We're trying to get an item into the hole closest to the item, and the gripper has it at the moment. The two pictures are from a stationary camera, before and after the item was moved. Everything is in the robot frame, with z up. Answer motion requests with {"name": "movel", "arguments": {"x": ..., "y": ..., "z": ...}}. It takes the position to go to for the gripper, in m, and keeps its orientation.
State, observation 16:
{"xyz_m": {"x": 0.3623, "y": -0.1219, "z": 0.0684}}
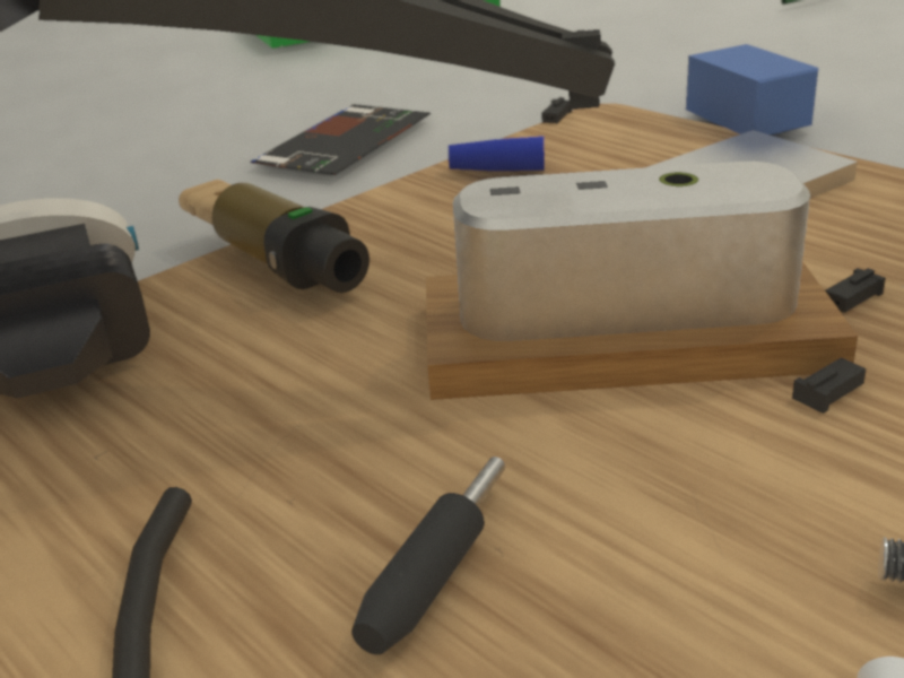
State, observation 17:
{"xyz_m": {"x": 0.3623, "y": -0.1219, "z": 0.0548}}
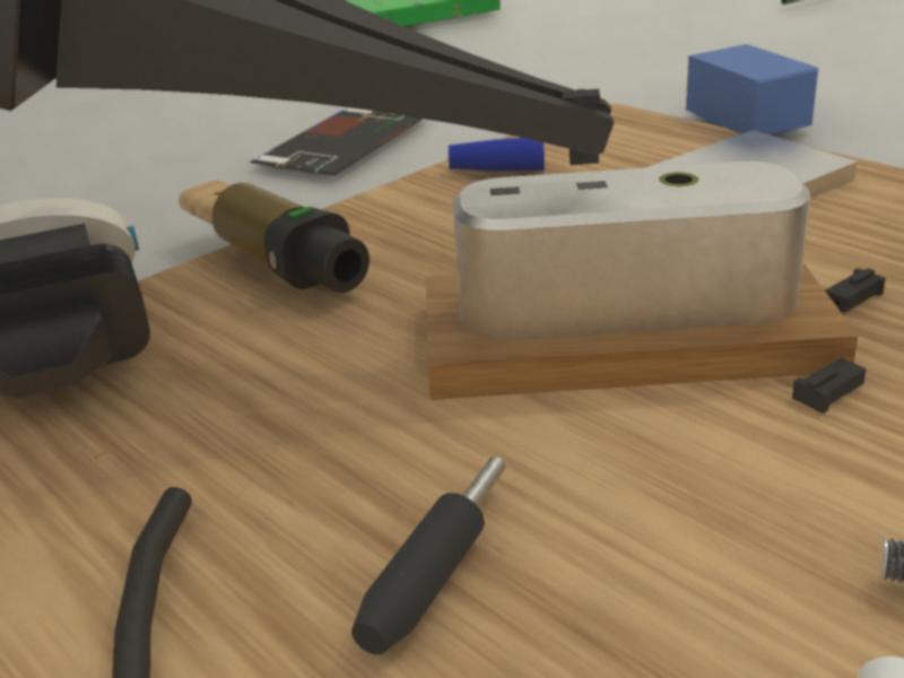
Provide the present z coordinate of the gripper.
0.0548
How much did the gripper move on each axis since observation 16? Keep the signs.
{"x": 0.0000, "y": 0.0000, "z": -0.0136}
